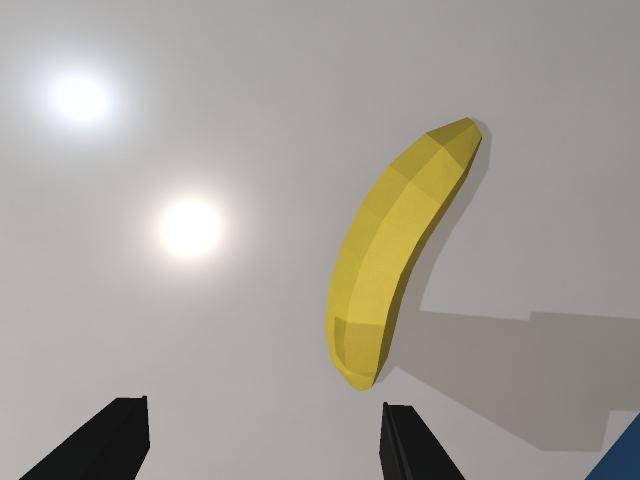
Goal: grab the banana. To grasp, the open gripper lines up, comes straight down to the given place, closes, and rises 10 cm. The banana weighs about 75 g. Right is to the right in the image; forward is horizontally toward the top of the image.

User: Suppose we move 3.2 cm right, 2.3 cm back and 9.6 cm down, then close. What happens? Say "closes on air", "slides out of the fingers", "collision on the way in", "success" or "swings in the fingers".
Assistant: success

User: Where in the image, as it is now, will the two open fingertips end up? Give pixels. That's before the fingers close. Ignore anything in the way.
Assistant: (289, 336) and (419, 340)

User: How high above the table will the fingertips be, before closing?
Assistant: 1.1 cm
